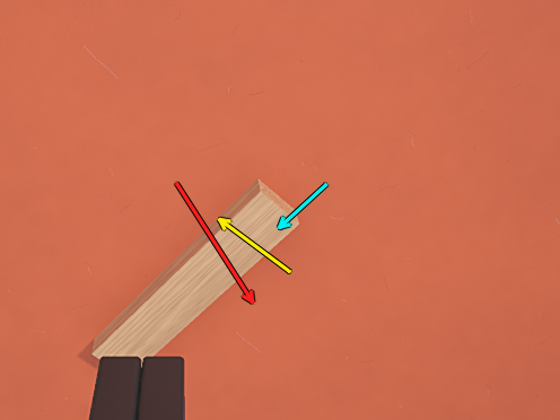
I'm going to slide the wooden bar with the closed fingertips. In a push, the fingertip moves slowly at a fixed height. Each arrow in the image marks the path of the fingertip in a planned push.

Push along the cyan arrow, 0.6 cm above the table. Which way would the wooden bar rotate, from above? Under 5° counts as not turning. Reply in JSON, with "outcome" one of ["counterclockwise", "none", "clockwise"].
{"outcome": "none"}
